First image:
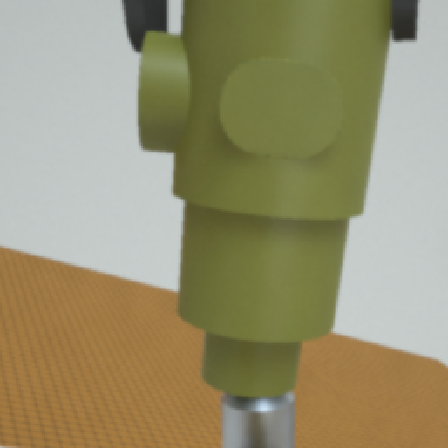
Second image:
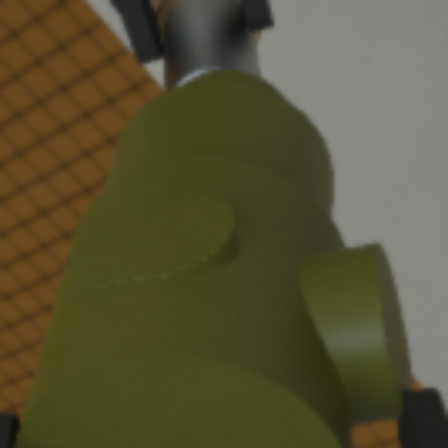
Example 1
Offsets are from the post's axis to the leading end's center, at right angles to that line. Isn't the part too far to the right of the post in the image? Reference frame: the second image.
Yes
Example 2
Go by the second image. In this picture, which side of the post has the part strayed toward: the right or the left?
It has strayed toward the right.
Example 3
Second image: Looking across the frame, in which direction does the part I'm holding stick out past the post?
To the right.
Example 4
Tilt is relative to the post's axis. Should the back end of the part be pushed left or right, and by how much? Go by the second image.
Right, 7°
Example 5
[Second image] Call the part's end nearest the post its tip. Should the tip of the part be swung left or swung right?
It should be swung left.
